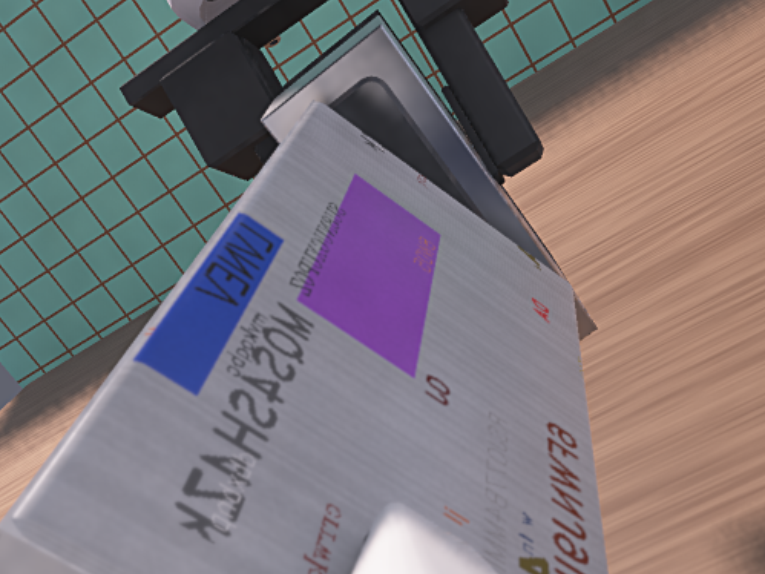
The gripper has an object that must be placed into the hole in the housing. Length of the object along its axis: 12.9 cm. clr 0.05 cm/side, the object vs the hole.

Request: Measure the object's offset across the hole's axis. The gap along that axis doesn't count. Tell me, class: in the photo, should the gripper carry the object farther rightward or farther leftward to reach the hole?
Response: It should carry it farther rightward.
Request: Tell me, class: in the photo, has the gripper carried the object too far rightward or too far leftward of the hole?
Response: It has carried it too far leftward.
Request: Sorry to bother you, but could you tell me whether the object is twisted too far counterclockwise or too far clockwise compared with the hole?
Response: Counterclockwise
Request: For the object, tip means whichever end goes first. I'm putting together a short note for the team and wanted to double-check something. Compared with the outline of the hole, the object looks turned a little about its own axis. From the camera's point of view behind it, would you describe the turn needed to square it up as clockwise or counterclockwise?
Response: Clockwise
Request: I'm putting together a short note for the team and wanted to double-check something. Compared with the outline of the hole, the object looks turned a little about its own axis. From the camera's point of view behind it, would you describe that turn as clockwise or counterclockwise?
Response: Counterclockwise
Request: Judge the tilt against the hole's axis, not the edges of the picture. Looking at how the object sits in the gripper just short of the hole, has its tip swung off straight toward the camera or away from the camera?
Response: Its tip has swung 4° toward the camera.
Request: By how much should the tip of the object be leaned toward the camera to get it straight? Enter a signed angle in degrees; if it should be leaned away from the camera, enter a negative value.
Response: -4°
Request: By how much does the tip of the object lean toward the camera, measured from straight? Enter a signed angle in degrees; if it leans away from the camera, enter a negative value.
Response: 4°
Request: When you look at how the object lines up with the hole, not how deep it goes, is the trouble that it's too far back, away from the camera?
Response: No
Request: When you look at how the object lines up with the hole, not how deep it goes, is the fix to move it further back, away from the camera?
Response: Yes
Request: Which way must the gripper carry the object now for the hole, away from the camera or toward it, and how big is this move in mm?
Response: Away from the camera, 4.0 mm.
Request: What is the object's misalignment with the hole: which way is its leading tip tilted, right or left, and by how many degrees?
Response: Right, 10 degrees
